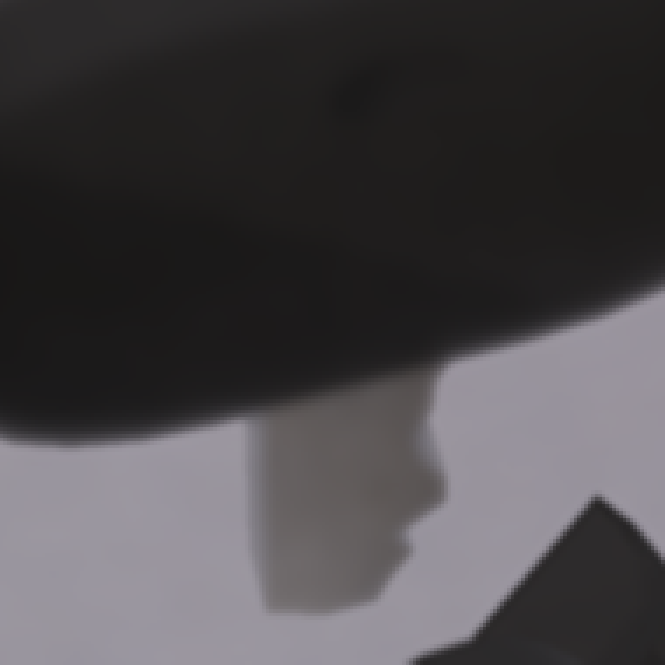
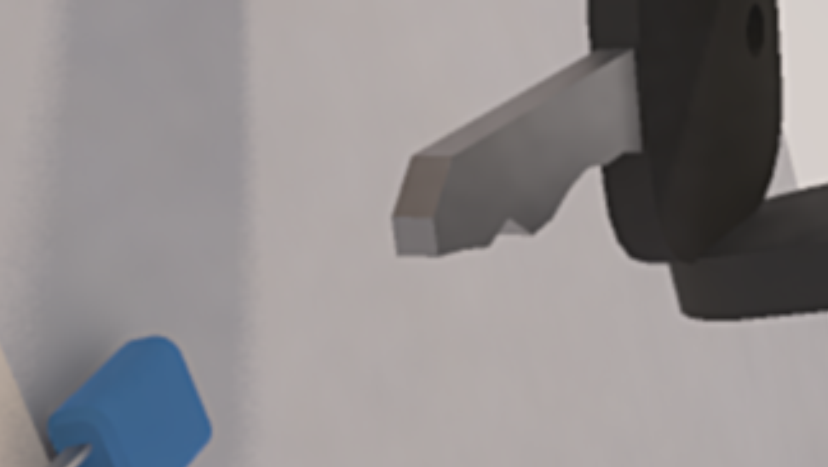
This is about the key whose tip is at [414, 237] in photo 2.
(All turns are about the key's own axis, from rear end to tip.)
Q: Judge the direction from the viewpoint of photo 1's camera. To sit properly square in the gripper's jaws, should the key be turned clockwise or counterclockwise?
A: Clockwise

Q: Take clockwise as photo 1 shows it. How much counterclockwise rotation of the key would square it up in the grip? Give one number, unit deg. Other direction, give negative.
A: -11

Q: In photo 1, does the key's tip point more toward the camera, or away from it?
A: Away
